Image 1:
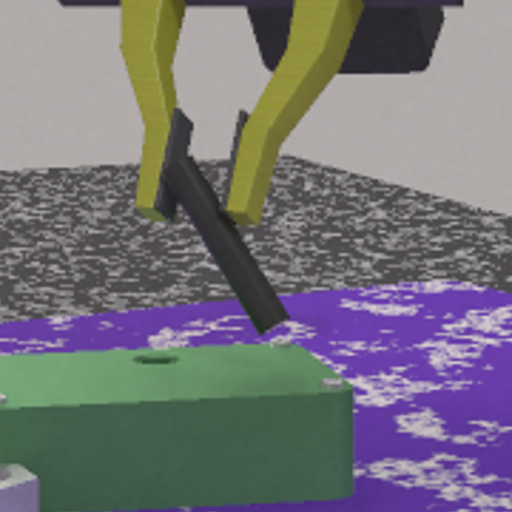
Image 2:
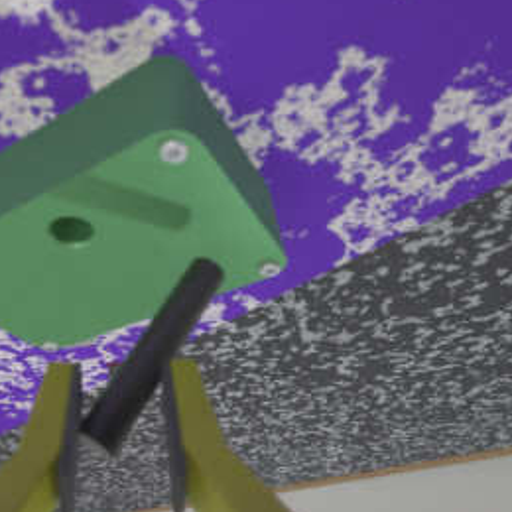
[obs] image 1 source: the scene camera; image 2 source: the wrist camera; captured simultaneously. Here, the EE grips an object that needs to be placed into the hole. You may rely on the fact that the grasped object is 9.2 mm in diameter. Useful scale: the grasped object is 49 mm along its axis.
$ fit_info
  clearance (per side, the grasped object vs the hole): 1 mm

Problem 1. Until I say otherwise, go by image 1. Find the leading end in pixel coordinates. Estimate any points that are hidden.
(275, 327)
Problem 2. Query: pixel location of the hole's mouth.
(156, 359)
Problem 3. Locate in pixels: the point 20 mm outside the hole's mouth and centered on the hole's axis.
(155, 284)
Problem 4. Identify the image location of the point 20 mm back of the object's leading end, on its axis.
(234, 259)
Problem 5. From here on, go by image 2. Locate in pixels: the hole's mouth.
(71, 232)
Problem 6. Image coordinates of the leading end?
(208, 270)
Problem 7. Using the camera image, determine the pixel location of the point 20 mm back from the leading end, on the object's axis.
(167, 332)
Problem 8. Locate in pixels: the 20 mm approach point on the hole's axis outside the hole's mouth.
(66, 300)
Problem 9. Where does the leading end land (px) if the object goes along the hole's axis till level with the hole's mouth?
(203, 234)
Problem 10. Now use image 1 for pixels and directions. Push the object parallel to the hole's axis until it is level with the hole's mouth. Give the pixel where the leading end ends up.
(275, 370)
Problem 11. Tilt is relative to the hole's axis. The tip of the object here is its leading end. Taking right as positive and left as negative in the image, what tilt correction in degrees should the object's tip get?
-30°
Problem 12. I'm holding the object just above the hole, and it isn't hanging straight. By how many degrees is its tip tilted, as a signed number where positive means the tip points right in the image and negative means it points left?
30°
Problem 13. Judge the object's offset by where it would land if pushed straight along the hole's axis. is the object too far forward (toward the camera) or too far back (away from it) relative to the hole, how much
too far forward, 14 mm
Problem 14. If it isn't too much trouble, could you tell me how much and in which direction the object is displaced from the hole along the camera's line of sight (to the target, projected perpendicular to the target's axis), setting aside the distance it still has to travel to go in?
14 mm toward the camera
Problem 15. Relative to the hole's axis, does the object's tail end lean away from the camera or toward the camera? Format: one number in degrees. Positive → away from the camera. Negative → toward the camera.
15
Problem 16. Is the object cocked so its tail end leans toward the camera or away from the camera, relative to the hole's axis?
away
